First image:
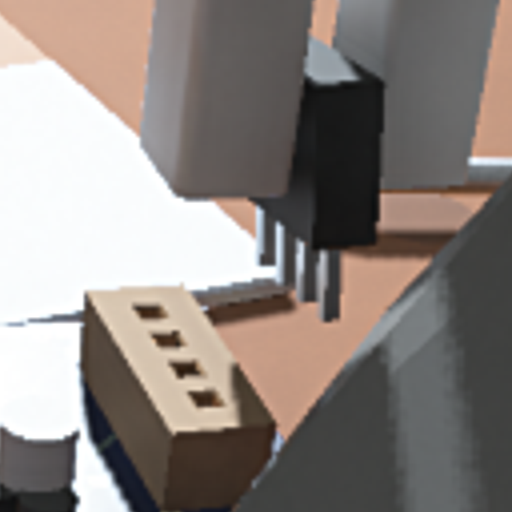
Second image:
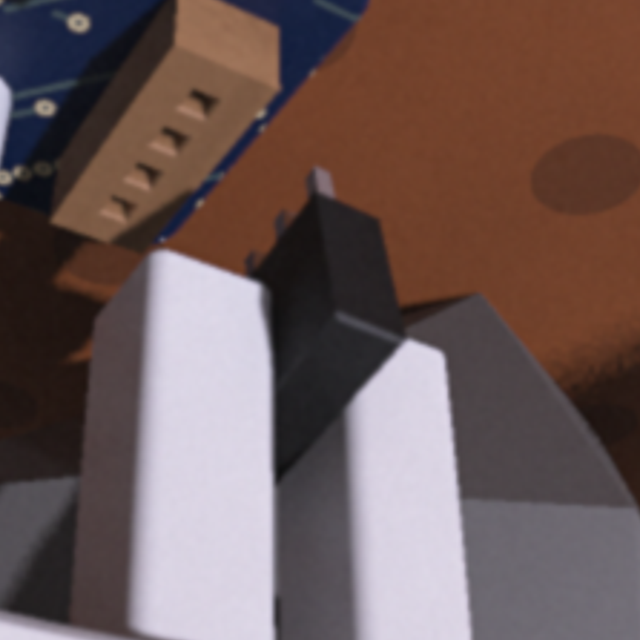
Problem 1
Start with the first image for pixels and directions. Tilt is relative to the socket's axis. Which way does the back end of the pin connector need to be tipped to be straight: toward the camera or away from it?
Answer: The back end needs to be tipped toward the camera.
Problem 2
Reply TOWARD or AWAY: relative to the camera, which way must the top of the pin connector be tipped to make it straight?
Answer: TOWARD
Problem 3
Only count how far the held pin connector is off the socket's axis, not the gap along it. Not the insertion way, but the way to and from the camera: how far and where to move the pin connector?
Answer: 5.3 mm closer to the camera
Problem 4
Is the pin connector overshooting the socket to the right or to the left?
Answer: right
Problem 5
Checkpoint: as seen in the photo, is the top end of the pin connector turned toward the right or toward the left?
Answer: left
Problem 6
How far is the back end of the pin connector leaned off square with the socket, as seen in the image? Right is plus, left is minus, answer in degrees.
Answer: -6.2°
